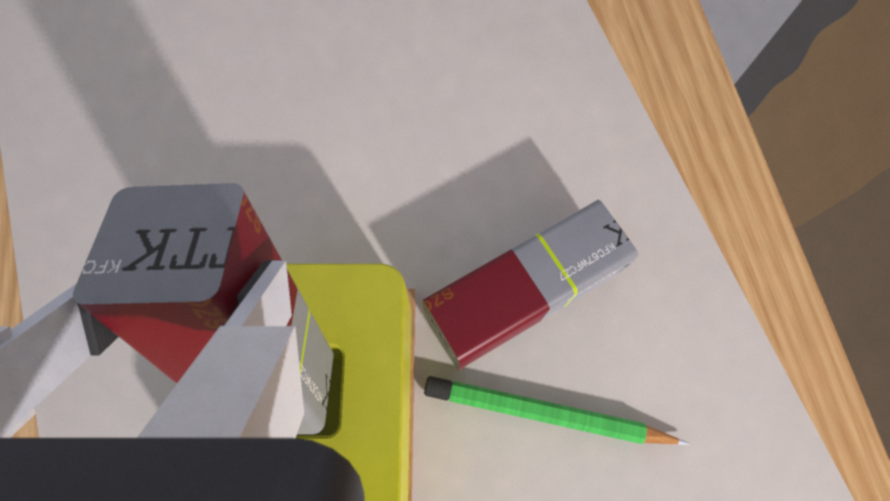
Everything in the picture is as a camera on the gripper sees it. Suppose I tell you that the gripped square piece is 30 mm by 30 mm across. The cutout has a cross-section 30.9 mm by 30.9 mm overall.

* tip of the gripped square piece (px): (284, 389)
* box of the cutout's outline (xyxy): [248, 346, 342, 435]
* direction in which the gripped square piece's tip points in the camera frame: [0.07, 0.56, 0.83]

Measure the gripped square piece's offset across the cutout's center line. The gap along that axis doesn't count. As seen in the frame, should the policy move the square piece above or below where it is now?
Above

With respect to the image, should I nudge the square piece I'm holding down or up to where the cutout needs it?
up
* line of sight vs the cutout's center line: 15 deg

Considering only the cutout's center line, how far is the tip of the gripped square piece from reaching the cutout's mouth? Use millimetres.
Can't tell exactly when looking along the axis: roughly 0 to 20 mm. A side view would settle it.

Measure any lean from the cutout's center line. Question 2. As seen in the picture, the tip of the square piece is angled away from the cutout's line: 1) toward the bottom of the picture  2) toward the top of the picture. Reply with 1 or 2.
1

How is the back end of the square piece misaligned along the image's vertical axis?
Tilted up

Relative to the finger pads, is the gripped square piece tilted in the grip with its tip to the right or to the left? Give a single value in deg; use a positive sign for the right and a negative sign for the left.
+4
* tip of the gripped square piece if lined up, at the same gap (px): (288, 386)
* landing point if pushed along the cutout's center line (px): (293, 392)

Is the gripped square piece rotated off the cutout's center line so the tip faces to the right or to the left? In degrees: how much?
4 deg right

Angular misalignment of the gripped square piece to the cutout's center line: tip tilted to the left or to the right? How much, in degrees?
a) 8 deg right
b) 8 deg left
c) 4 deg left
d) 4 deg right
d
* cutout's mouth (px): (296, 389)
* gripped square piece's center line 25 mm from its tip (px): (260, 359)
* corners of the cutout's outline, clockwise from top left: (257, 346), (342, 346), (338, 435), (248, 435)
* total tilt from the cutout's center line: 16 deg
